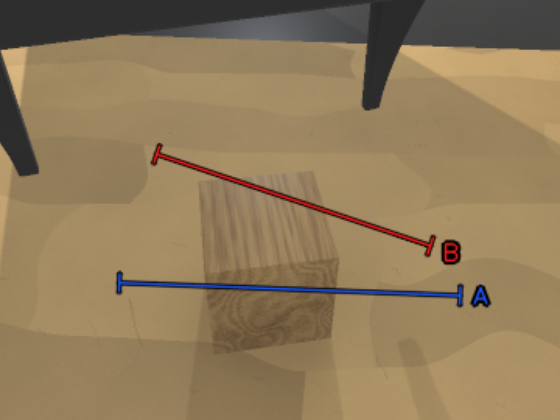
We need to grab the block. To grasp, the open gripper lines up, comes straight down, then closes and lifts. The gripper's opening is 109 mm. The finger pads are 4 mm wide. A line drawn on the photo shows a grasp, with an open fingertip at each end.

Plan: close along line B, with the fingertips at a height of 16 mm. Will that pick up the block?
No
